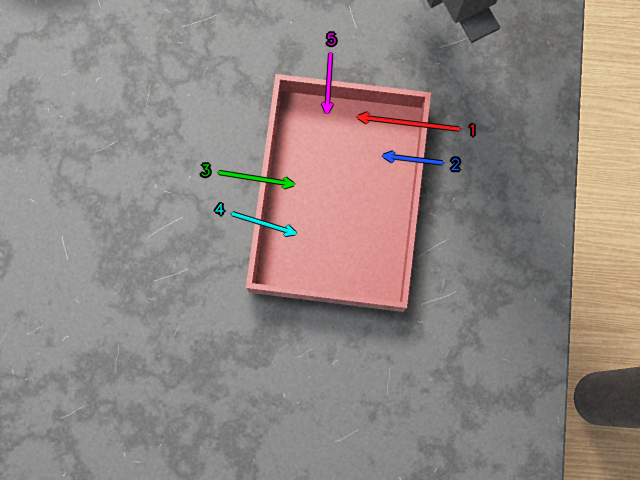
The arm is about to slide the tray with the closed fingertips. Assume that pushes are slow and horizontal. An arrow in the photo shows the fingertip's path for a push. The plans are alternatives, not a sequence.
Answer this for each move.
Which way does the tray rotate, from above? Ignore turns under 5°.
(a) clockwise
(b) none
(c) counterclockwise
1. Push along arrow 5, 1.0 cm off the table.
b
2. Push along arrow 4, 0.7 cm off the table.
c
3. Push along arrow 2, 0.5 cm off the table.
c
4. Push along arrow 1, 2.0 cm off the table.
c
